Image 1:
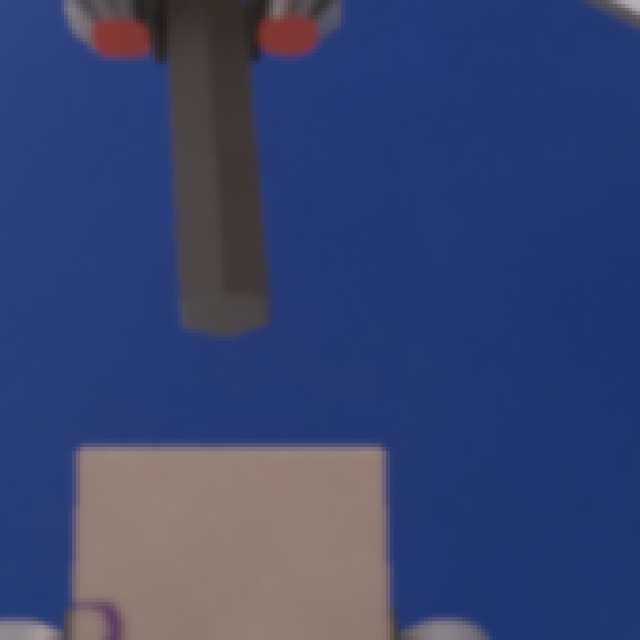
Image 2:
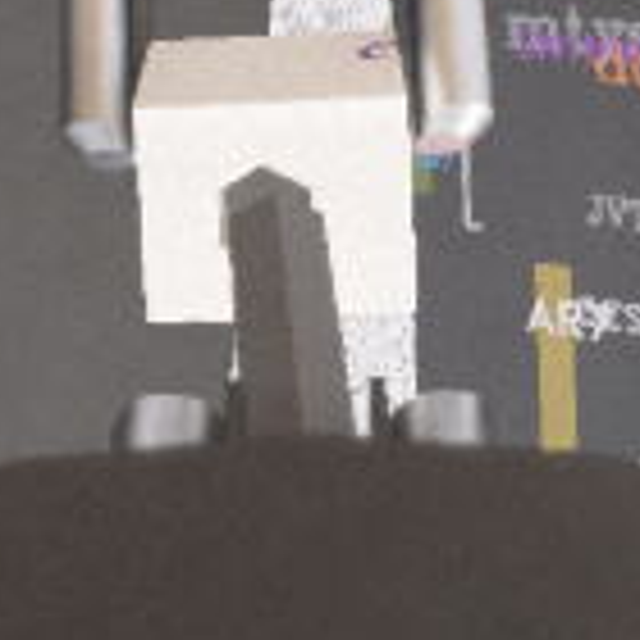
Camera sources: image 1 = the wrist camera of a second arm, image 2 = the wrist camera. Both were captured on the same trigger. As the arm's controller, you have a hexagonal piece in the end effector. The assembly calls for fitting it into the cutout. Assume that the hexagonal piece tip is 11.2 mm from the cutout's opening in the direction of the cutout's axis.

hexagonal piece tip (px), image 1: (226, 316)
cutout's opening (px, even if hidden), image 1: (243, 472)
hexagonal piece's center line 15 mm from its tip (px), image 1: (215, 151)
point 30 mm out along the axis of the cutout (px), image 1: (242, 101)
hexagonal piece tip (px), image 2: (276, 235)
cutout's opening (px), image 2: (263, 216)
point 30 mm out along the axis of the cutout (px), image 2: (254, 395)
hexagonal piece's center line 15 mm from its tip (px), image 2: (290, 370)
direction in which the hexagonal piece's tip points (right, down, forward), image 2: [-0.07, -0.38, 0.92]
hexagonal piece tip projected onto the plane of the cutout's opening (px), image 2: (277, 180)
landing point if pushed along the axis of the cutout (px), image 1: (226, 465)
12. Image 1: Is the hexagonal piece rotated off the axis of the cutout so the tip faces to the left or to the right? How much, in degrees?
4° right
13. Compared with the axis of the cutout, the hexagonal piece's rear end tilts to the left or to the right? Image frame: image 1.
left
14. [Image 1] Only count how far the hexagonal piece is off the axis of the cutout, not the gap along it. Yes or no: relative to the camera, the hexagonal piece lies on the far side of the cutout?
No
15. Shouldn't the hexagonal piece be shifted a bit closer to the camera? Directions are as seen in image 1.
No
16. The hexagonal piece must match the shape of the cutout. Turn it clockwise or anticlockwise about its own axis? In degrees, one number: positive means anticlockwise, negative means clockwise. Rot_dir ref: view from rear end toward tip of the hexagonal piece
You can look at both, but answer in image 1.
2
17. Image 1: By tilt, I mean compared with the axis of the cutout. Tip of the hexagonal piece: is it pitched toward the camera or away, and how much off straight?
Toward, 13°
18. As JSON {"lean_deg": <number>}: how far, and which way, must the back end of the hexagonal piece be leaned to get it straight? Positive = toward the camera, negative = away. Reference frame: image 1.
{"lean_deg": 13}
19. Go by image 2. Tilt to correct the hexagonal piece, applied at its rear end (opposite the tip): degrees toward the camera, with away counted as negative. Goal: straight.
13°
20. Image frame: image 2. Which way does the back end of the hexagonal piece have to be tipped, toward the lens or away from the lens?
Toward the lens
